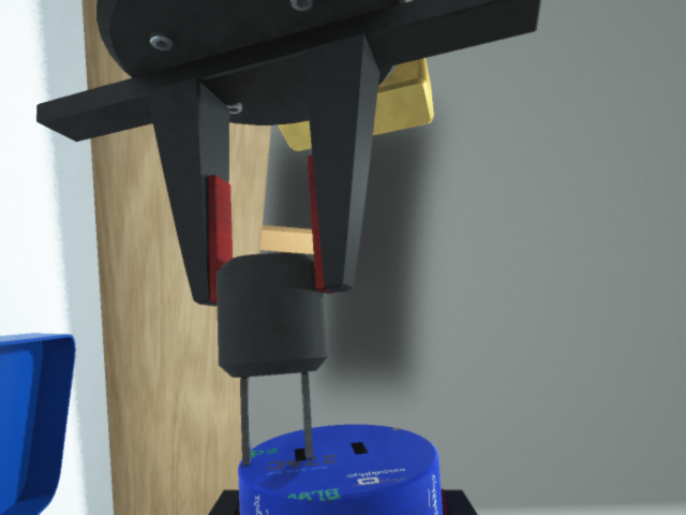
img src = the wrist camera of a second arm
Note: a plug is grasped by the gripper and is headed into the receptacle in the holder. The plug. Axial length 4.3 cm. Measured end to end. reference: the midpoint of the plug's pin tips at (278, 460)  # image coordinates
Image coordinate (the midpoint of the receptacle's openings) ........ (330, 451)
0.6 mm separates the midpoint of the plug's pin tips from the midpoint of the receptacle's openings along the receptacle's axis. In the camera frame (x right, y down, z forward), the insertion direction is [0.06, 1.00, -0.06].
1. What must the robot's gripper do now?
Swing the plug's tail end 8 degrees nearer to the camera, pivoting on its tip. Move the plug 11 mm to the right and 4 mm further from the camera. Then slide it straight in.
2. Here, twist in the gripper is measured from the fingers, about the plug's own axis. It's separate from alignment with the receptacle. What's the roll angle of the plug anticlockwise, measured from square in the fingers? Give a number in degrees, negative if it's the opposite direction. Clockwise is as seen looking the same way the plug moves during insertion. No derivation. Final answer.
24
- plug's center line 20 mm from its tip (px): (274, 361)
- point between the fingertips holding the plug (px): (272, 297)
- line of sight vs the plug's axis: 79 degrees
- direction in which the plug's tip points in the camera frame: [0.07, 0.98, -0.20]
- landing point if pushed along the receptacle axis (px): (278, 463)
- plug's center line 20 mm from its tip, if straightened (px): (273, 363)
